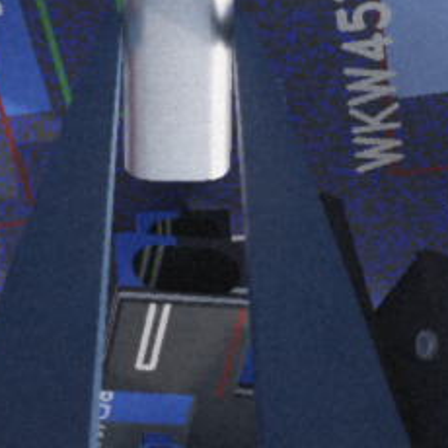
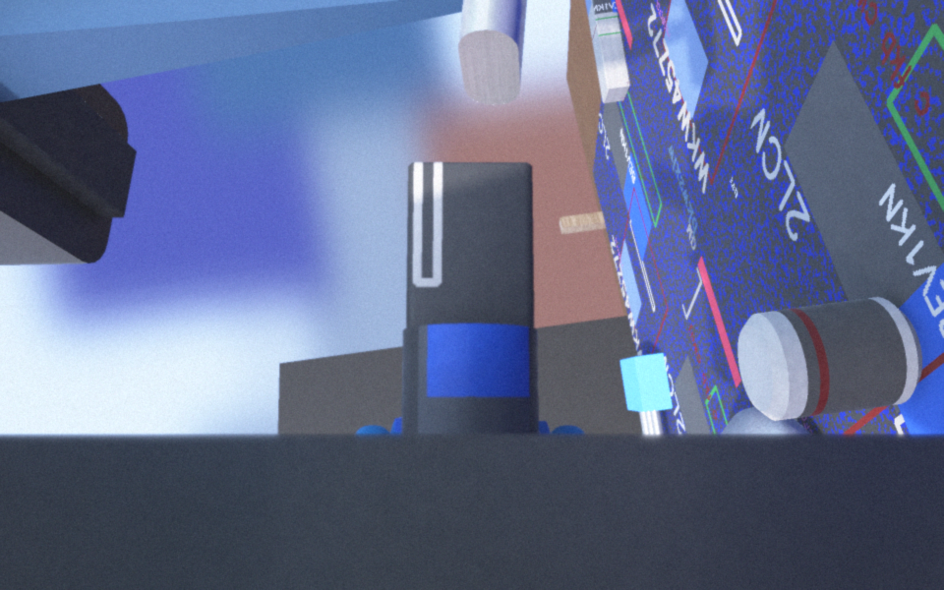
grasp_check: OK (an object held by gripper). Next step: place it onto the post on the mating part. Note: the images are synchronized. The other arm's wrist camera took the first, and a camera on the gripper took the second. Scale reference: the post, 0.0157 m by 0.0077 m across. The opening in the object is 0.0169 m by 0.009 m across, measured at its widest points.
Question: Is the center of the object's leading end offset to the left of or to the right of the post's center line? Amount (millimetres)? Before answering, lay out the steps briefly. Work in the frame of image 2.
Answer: Leading end at (470, 191), post at (490, 70)
Gap along the axis ≈ 18.6 mm
Pushed straight on, it lands at (483, 63)
Its miss has a component of 7.6 px left
Scale that way ≈ 7.6 px/mm
Offset = 7.6 / 7.6 = 1.0 mm
Answer: Left, 1.0 mm
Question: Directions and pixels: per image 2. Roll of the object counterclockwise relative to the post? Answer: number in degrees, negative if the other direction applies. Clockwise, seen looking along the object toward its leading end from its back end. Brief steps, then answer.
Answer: Across its leading end, its midline runs from (415, 191) to (525, 191)
Matched to the post, that would run from (415, 192) to (525, 189)
So it's rolled about 6° clockwise
Answer: -6
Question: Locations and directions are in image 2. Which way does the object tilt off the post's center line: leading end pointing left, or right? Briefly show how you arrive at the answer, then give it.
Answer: Leading end at (470, 191)
20 mm back along its center line: (470, 354)
If it were straight, that would be at (454, 349)
The difference has a component of 16.7 px right
At about 8.64 px/mm, that's 16.7 / 8.64 = 1.9 mm
Its back end leans asin(1.9 / 20) = 5° that way, so its leading end points left
Answer: Left
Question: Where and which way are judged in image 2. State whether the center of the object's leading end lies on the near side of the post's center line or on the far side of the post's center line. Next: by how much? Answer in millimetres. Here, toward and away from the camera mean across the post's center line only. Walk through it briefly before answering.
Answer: Image 2: leading end at (470, 191), post at (490, 70)
Image 1: leading end at (186, 269), post at (177, 162)
Let g be the gap along the axis, d the offset away from image 2's camera, and s the offset to the right in image 2
s ≈ -1.0 mm
In image 2 it looks 14.2 mm out along the axis: 0.8 g + 0.6 d = 14.2
In image 1 it looks 1.4 mm across the axis (right is positive): -0.99 d - 0.13 s = 1.4
Solving: g = 18.7 mm, d = -1.3 mm
Answer: Near side, 1.3 mm
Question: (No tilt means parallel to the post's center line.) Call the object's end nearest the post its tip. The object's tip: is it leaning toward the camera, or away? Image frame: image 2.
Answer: toward
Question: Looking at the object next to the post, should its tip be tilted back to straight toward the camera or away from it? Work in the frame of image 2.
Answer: Its tip should be tilted back away from the camera.
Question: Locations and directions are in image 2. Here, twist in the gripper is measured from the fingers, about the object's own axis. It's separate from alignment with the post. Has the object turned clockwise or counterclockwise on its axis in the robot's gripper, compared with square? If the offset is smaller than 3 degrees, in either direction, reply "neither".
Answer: neither
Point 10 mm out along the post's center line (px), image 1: (177, 218)
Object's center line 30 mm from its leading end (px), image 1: (151, 407)
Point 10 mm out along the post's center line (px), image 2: (483, 136)
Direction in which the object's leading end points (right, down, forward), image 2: [0.00, -0.99, 0.15]
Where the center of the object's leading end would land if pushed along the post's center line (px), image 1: (186, 166)
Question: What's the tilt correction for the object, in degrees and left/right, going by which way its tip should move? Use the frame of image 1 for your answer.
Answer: 11° left
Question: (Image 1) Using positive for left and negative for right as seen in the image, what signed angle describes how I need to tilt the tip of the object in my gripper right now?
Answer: 11°
